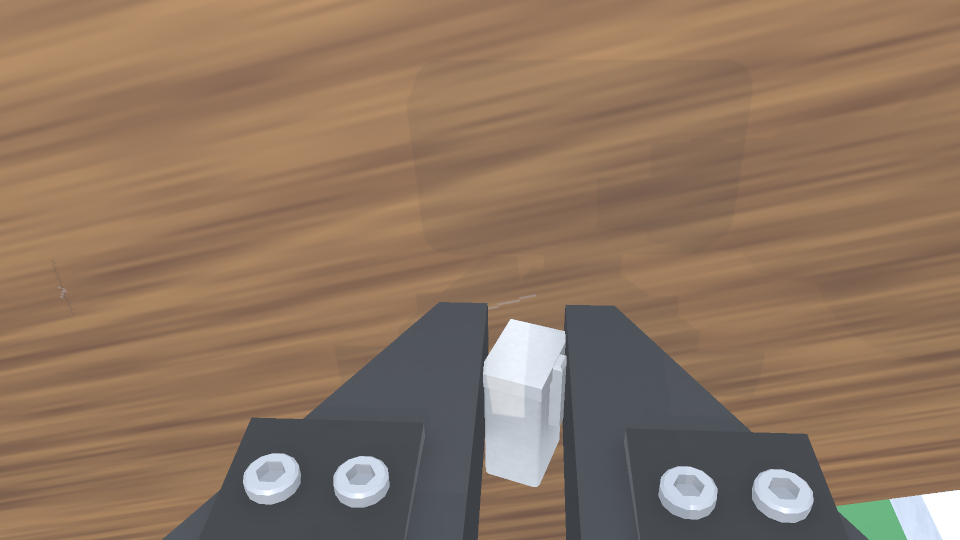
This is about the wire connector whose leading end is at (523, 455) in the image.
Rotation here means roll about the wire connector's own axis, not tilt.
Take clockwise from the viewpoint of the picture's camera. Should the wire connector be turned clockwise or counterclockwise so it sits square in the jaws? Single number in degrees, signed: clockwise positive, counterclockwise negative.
-19
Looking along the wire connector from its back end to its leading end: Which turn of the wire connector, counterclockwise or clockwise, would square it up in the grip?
counterclockwise
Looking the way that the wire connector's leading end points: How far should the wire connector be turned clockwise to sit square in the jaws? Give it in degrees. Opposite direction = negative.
-19
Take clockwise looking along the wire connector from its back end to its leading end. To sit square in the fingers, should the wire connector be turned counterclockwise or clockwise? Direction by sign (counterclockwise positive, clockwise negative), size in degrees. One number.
19
